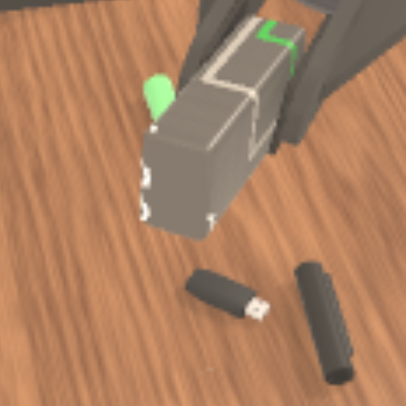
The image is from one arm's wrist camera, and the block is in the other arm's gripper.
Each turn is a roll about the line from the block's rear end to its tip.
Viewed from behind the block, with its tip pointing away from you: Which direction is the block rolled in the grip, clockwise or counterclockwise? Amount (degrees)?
clockwise, 8°
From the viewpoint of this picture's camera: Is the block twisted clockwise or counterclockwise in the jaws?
counterclockwise
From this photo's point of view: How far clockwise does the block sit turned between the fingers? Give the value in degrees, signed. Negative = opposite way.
-8
